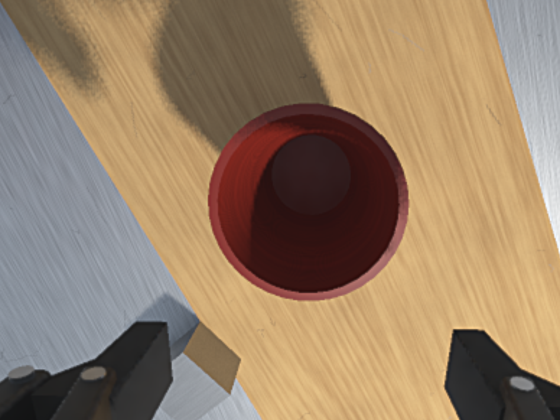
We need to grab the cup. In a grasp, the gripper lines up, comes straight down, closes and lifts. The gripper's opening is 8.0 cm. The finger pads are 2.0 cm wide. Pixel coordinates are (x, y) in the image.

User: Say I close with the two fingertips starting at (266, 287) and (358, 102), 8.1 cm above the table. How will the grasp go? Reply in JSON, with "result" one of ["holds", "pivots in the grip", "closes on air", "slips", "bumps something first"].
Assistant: {"result": "holds"}
